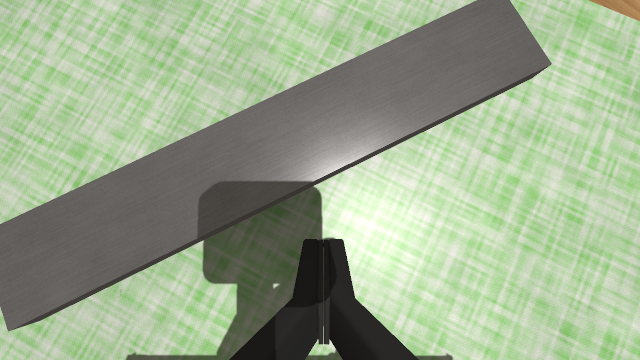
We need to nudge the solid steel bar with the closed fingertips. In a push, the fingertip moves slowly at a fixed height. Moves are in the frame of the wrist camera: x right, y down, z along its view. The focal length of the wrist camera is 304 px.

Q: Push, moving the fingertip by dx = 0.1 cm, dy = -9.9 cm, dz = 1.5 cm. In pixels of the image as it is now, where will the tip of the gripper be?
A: (325, 44)

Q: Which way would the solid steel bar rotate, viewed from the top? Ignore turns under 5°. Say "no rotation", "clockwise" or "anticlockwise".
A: anticlockwise
